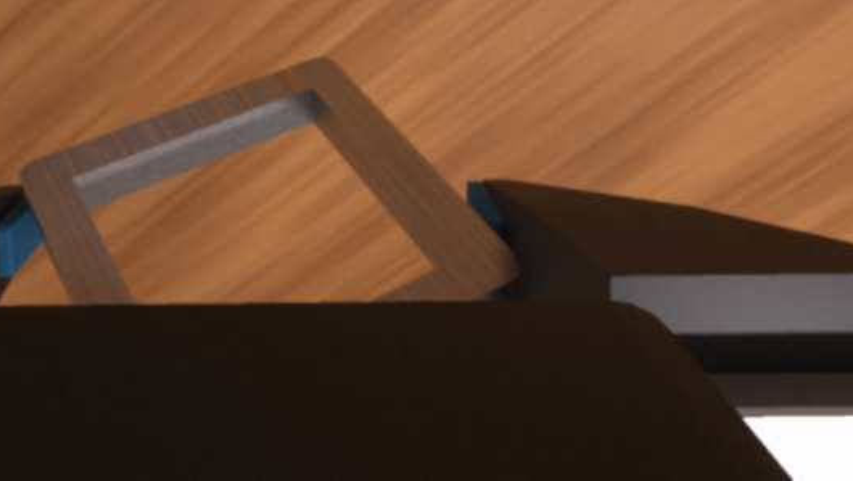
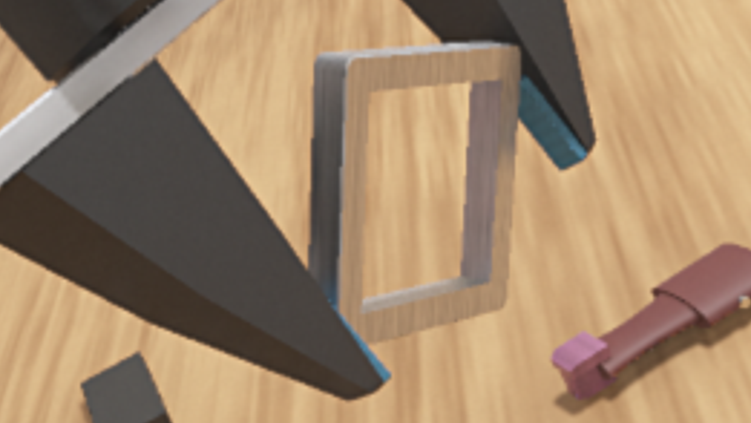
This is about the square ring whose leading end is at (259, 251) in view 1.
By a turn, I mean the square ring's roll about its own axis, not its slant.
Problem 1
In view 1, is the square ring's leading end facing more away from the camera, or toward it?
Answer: Away

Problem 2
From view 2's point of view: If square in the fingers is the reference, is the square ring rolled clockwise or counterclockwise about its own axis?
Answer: Clockwise
